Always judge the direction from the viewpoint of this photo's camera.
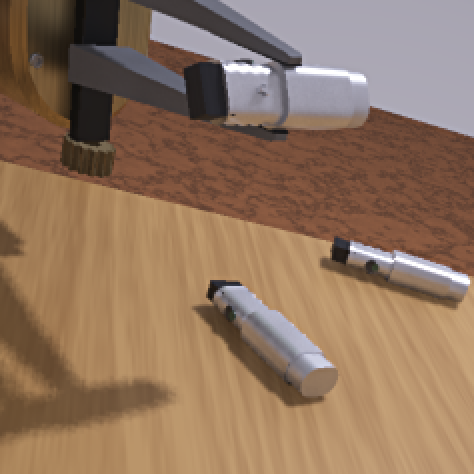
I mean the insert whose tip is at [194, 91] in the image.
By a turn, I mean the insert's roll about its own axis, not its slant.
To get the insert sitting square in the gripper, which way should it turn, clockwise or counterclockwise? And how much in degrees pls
clockwise, 28 degrees
